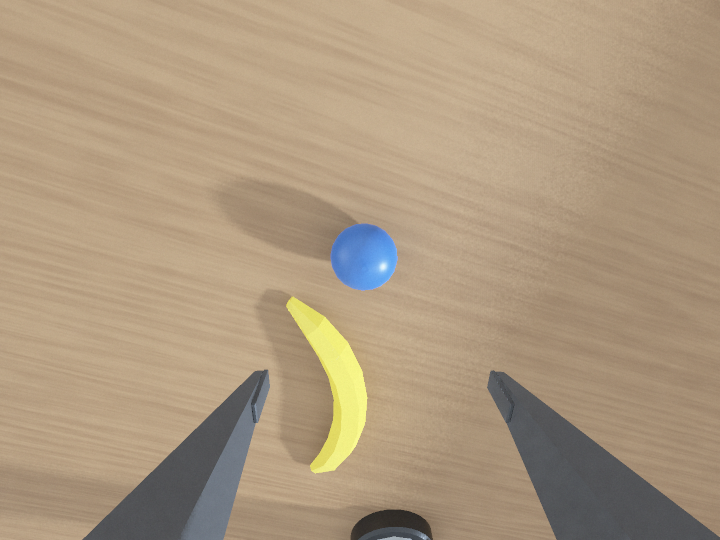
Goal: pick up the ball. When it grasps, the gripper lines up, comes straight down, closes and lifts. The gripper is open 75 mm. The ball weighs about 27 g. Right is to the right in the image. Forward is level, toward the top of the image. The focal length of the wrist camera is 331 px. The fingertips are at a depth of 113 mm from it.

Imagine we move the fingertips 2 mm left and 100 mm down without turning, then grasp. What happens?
It slips out of the fingers as they lift.

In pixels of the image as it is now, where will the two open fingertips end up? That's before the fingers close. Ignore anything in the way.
[304, 269] and [424, 270]

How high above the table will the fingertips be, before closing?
39 mm

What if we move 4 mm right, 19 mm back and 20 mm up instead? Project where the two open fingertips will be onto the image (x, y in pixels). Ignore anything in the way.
[273, 473] and [516, 472]

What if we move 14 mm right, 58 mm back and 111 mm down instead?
[334, 337] and [438, 338]
